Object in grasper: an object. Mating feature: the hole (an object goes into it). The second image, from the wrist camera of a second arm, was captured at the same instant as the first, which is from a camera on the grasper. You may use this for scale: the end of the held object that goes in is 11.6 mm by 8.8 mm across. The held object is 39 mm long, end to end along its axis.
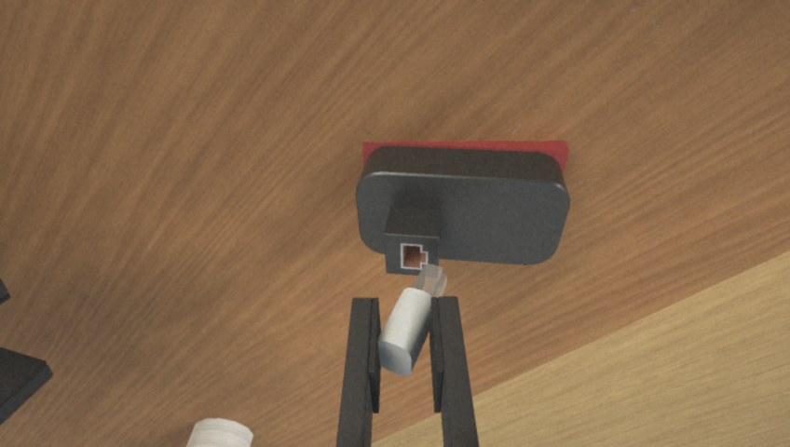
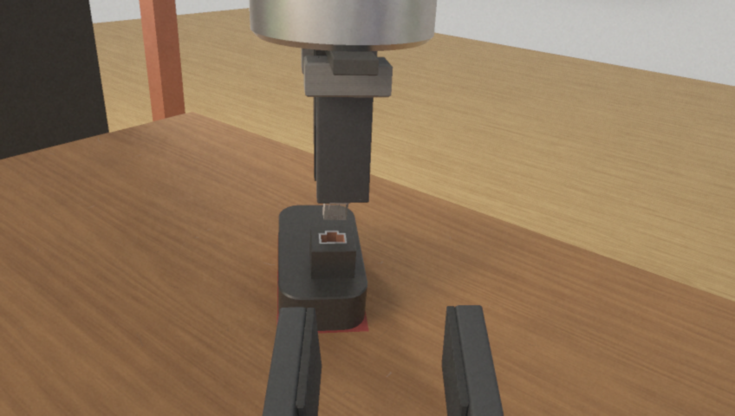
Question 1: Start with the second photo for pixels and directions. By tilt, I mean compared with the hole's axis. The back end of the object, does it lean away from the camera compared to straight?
No
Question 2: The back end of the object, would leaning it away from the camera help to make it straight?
Yes
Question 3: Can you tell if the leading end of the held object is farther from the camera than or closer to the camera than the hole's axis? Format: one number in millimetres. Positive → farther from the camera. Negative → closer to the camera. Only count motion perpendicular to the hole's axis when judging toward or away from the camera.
+9
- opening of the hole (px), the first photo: (411, 256)
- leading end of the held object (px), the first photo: (433, 275)
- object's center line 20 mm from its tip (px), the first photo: (414, 314)
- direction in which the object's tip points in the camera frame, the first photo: [0.40, -0.61, 0.68]
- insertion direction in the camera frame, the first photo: [0.14, -0.63, 0.77]
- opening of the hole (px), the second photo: (332, 238)
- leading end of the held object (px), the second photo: (334, 215)
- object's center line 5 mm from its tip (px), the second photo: (335, 208)
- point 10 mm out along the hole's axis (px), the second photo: (333, 221)
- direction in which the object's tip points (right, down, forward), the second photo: [-0.13, 0.67, 0.73]
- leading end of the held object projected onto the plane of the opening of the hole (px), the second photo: (333, 227)
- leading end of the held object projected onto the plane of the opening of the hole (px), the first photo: (434, 260)
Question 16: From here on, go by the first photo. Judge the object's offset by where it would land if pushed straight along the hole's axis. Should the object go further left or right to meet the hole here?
left
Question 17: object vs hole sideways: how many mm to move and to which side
9 mm, left
